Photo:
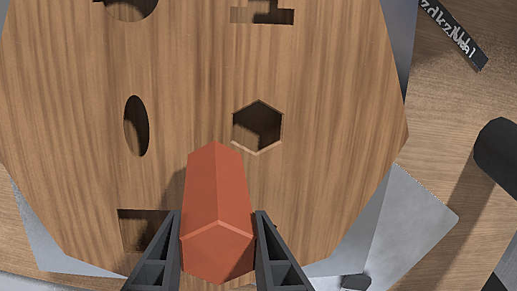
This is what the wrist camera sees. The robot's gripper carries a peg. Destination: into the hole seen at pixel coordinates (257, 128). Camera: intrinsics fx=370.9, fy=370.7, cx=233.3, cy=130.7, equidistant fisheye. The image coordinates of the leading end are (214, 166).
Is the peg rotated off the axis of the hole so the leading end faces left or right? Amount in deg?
left, 1 degree
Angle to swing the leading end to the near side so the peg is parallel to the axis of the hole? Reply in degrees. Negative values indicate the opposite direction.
2
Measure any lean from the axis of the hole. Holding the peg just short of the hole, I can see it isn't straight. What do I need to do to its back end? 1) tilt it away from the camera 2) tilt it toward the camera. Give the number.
1
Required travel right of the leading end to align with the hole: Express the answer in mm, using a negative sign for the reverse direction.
21
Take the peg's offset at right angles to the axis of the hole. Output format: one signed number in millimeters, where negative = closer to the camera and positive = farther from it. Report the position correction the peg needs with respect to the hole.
-8
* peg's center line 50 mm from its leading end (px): (217, 239)
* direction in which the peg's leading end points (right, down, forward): [-0.06, -0.36, 0.93]
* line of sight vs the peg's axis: 27 degrees
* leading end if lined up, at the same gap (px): (261, 143)
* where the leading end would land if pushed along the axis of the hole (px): (214, 150)
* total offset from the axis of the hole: 22 mm
